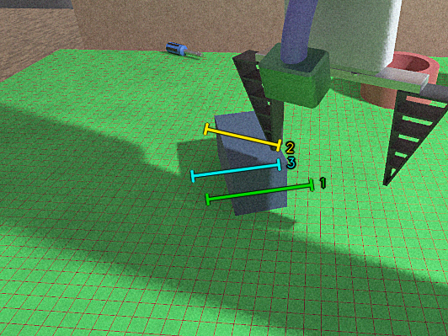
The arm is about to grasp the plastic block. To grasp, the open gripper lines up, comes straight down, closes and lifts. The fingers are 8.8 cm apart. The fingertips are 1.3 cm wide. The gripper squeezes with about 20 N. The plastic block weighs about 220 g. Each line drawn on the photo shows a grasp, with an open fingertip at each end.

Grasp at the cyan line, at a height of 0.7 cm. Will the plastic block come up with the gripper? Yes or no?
Yes
